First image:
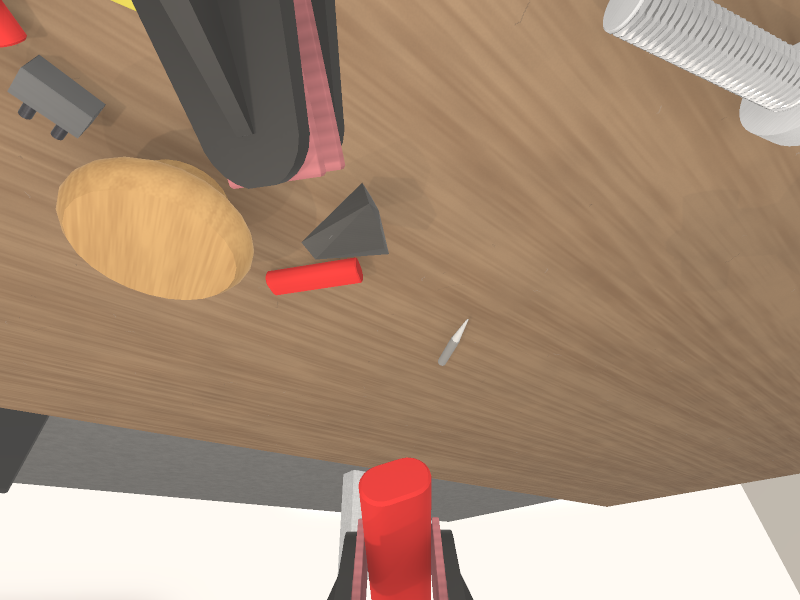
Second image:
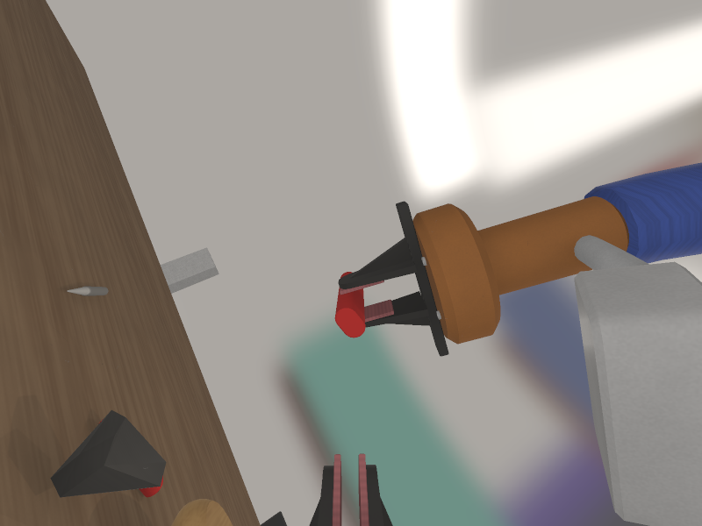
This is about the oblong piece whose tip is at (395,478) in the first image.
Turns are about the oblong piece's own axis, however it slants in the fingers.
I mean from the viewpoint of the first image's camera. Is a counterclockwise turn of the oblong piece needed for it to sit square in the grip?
no
